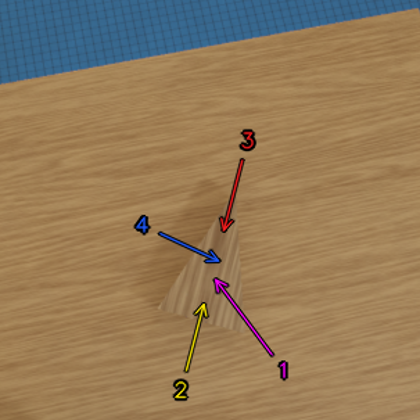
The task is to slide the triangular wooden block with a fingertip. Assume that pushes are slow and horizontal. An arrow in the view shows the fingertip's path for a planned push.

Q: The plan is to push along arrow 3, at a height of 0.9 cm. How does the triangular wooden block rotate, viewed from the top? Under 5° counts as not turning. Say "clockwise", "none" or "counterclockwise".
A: none
